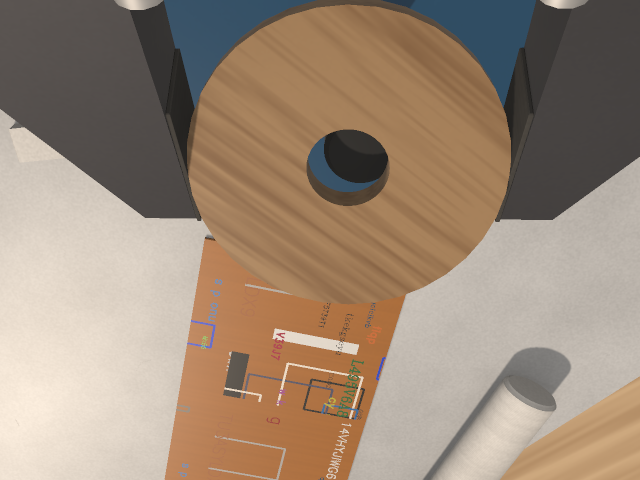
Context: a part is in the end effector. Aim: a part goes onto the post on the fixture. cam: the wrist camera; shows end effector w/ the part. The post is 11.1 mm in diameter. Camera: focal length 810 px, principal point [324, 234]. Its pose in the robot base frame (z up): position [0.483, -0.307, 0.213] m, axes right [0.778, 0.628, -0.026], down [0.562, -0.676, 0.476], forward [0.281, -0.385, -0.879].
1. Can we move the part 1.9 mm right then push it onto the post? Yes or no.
Yes. It's already straight, so go ahead.

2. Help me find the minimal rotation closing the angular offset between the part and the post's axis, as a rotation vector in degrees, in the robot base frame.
[0, 0, 0]

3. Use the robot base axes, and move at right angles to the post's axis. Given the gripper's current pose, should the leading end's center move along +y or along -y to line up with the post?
+y

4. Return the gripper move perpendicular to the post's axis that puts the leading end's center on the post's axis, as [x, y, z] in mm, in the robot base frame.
[1.4, 1.2, 0.0]

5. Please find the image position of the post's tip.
[360, 151]

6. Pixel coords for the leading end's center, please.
[348, 155]

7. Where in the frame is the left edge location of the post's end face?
[328, 152]

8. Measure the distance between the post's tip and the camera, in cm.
12.2 cm

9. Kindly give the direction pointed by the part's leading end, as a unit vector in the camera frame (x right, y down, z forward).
[0.03, -0.48, 0.88]

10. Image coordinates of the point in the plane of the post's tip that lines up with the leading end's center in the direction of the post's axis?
[348, 151]
